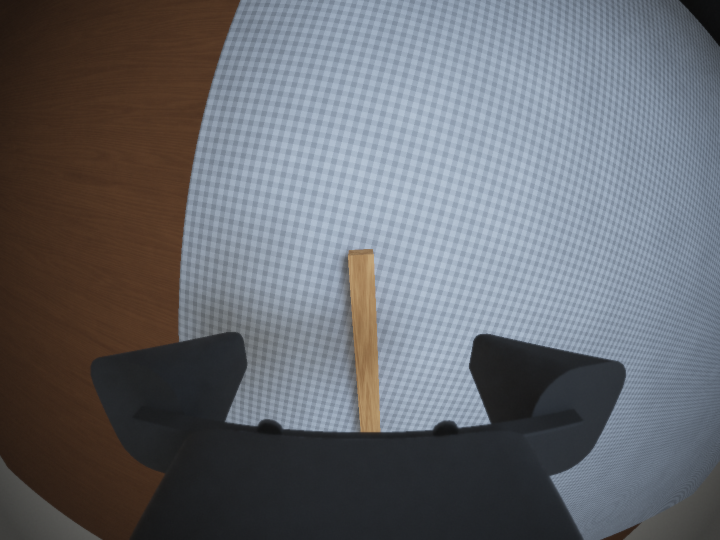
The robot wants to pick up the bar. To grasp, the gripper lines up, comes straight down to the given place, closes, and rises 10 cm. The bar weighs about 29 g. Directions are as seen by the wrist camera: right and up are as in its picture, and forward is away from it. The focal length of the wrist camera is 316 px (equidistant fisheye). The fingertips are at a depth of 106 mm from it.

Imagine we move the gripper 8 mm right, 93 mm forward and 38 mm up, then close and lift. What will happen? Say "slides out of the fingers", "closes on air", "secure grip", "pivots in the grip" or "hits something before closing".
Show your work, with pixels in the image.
Open fingertips: [307, 256] and [434, 257]
Their height above the table: 22 mm
Way in: clear.
Between the pads: nothing. They close 4 mm short of it.
Answer: closes on air
